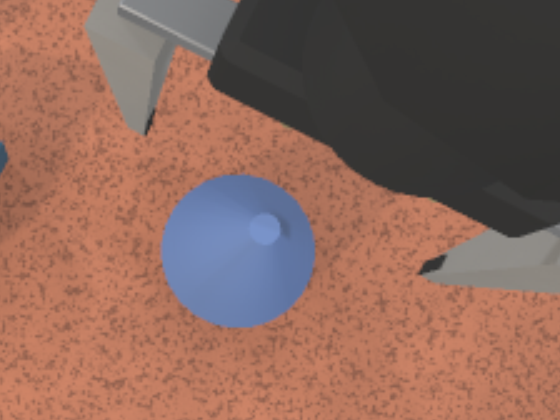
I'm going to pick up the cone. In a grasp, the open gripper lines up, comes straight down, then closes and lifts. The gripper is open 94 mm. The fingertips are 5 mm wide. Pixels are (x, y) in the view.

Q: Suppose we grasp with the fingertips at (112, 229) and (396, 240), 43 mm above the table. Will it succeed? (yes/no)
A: yes
